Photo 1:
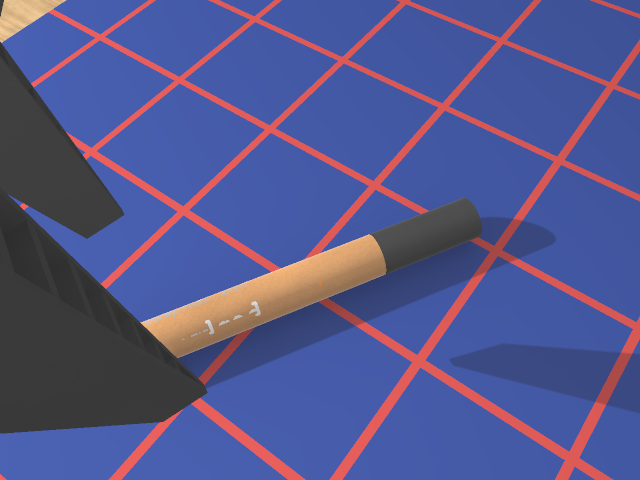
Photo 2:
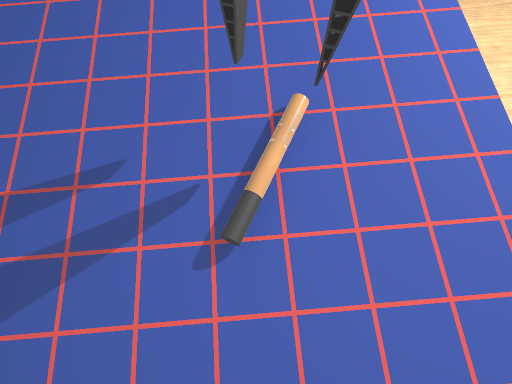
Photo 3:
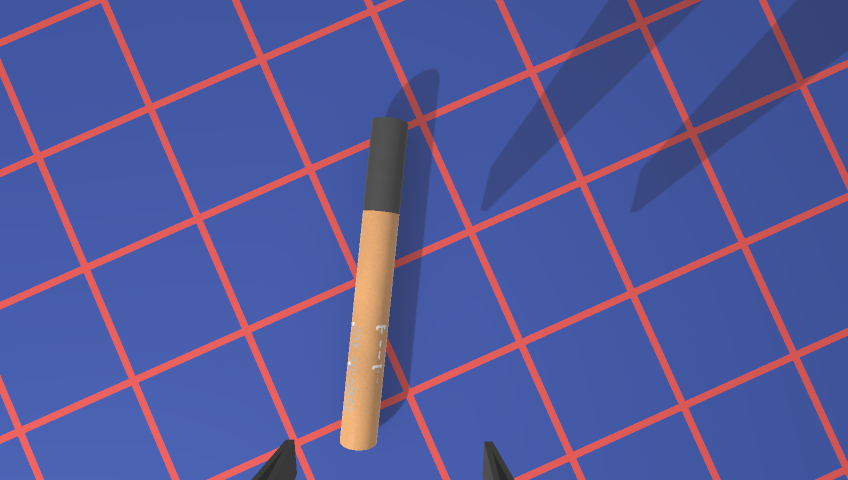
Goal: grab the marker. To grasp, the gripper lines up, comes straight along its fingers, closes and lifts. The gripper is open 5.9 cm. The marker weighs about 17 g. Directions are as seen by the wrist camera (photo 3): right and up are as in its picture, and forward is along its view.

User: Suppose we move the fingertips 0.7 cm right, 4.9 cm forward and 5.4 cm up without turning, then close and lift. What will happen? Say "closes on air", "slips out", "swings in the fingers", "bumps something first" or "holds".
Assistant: holds

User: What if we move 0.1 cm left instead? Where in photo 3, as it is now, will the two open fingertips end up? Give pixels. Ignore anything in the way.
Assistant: [291, 456] and [478, 458]

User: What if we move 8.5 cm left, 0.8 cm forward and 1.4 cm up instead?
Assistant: [48, 403] and [224, 404]
